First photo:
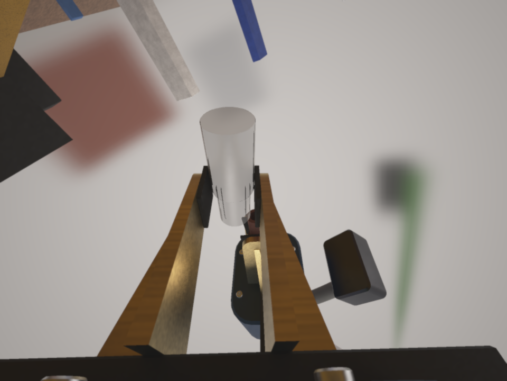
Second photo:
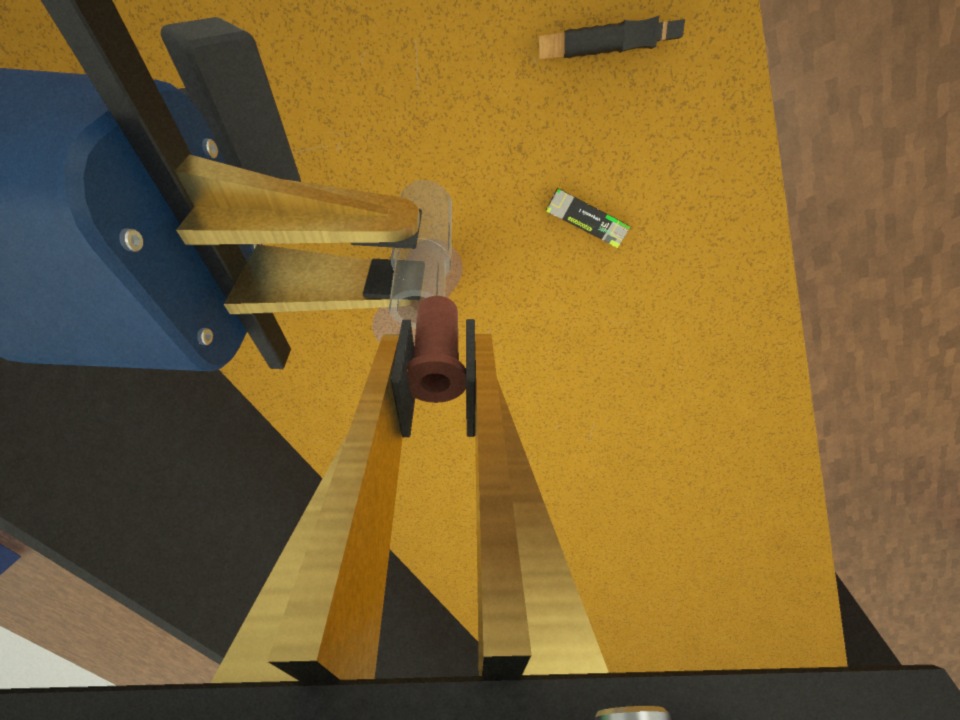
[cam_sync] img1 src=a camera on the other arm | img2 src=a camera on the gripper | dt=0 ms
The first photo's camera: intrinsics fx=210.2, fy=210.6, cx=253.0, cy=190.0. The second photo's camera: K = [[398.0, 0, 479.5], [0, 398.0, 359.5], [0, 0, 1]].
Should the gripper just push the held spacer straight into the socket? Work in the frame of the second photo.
No. Swing the held spacer's tail end 7 degrees away from the camera, pivoting on its tip. Move the held spacer 5.1 mm left and 10.6 mm away from the camera. Then push it straight in.
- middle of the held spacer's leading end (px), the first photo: (255, 215)
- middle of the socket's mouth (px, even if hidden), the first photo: (235, 213)
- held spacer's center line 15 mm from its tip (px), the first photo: (257, 230)
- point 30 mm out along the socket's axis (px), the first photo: (237, 244)
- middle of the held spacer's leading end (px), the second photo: (437, 311)
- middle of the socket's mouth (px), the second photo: (416, 310)
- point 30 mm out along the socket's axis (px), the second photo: (408, 409)
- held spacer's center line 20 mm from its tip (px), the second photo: (435, 377)
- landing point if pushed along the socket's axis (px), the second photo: (438, 282)
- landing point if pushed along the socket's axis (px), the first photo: (255, 204)
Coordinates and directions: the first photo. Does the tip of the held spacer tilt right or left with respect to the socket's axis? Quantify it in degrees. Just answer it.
left, 7 degrees
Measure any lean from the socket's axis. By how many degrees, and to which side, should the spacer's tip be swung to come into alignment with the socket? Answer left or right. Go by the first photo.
7 degrees, right
